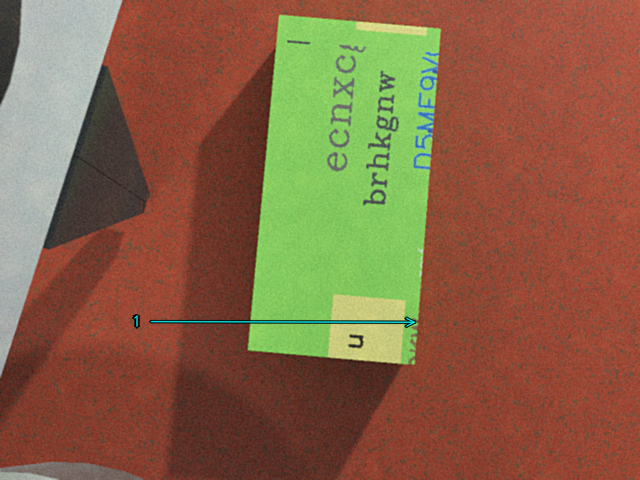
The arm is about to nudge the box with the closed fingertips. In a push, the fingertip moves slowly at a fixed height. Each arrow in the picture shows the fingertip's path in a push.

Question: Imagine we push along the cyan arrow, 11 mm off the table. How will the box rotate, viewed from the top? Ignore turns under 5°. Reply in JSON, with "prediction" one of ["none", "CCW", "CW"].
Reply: {"prediction": "CCW"}
